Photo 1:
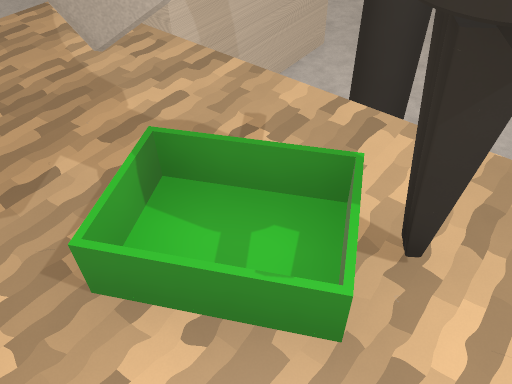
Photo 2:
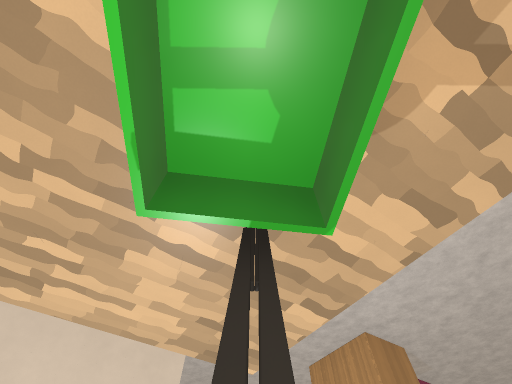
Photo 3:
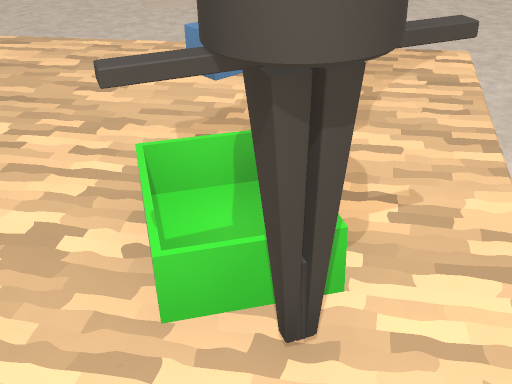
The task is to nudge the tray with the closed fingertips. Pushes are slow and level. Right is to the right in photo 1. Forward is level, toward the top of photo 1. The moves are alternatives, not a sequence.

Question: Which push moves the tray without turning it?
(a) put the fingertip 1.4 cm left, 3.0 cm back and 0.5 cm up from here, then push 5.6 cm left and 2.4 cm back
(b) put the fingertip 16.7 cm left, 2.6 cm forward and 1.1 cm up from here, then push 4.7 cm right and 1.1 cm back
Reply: (b)

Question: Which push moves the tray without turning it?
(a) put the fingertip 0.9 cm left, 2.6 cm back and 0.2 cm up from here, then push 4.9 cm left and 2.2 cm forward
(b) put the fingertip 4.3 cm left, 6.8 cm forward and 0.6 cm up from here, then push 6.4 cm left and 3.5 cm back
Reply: (a)

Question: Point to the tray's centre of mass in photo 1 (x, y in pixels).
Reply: (233, 227)
